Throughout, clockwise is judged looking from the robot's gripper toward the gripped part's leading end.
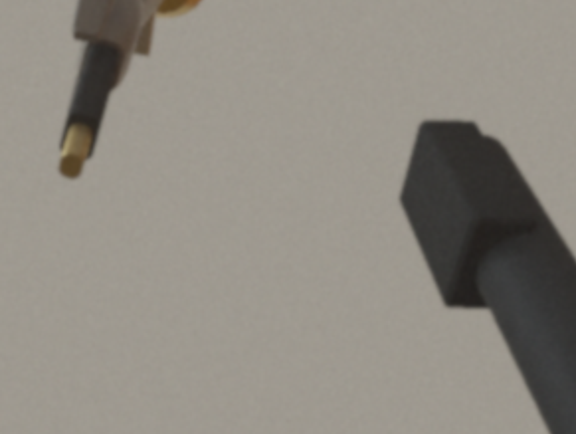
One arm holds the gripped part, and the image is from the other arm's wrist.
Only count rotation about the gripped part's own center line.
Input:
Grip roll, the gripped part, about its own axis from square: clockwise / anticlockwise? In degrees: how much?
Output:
anticlockwise, 8 degrees
